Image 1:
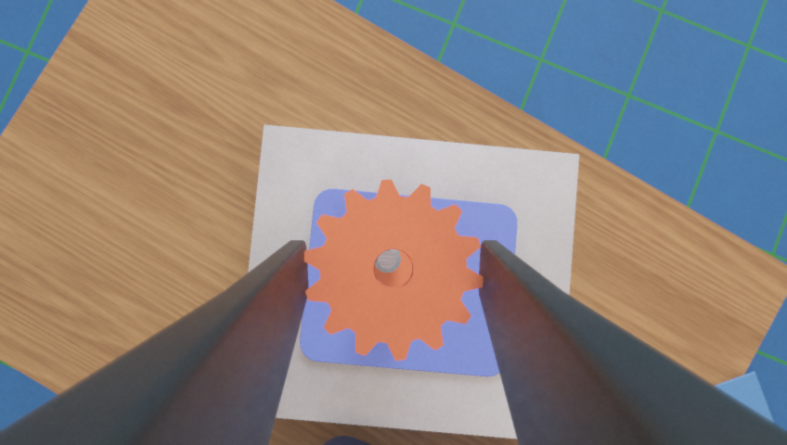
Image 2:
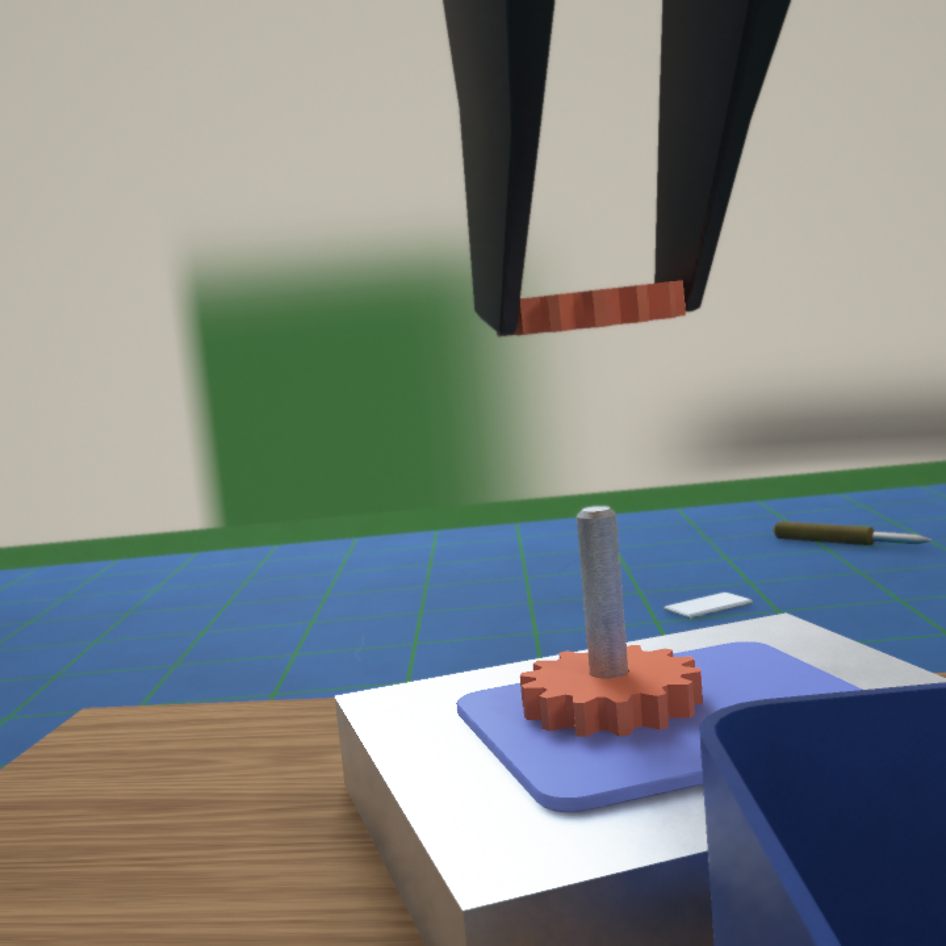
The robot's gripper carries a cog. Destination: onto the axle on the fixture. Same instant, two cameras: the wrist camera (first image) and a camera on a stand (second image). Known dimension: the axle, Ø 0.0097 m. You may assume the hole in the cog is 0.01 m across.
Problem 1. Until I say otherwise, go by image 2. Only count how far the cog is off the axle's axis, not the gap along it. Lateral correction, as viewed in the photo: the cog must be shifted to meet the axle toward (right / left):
Left
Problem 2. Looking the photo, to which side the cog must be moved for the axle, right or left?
Left
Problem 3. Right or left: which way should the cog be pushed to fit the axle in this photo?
It should be pushed to the left.
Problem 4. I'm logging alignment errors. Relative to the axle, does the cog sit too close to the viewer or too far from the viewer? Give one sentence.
It sits too close to the viewer.
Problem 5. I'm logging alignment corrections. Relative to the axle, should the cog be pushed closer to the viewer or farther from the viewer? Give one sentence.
It should be pushed farther from the viewer.
